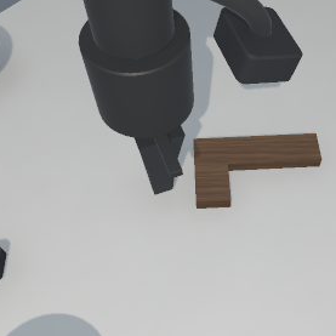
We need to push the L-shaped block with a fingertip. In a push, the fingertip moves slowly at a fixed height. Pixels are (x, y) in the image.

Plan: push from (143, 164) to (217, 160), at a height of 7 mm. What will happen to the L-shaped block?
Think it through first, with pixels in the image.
In the image, it goes mostly right.
The center of mass is at (245, 160).
The push's line passes through the center of mass.
Pushing right, through the center of mass, slides it with almost no turn.
Answer: It slides along with almost no turn.
